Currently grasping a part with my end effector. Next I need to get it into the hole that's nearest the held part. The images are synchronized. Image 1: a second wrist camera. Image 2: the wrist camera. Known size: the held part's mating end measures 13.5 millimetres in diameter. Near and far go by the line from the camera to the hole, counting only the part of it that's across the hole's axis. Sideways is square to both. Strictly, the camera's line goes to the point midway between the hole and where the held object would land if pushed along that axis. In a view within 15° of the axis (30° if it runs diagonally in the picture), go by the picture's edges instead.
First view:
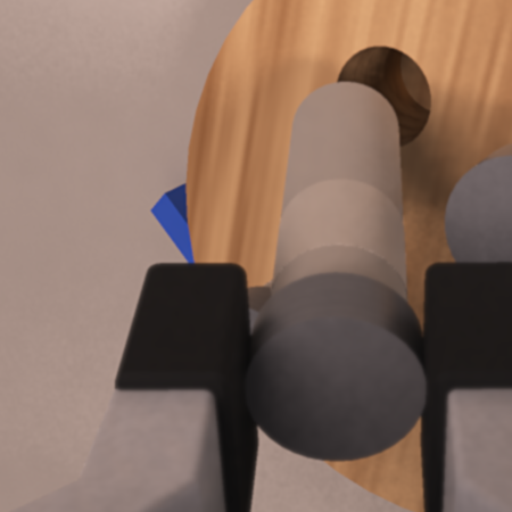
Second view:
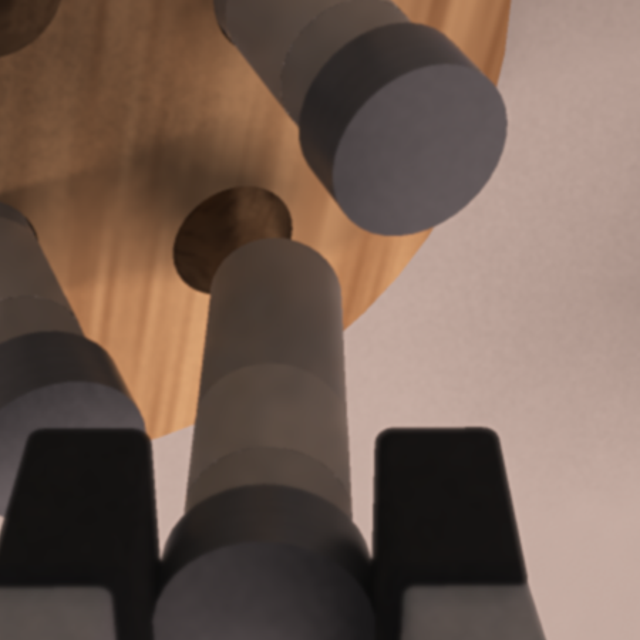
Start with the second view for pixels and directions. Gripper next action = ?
Swing the part's rear end 15.1° right and 21.2° away from the camera, pivoting on its leading end. Move the part 0.8 mm left and 1.4 mm away from the camera. Then push it straight in.
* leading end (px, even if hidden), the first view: [345, 128]
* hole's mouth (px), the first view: [382, 98]
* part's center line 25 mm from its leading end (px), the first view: [341, 226]
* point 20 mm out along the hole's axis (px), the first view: [319, 129]
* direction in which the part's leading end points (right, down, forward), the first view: [0.00, -0.56, 0.83]
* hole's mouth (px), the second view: [233, 242]
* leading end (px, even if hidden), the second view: [276, 294]
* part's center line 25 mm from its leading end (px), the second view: [271, 420]
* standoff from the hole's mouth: 12.1 mm
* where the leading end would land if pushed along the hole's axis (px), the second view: [233, 230]
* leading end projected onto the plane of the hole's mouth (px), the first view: [381, 109]
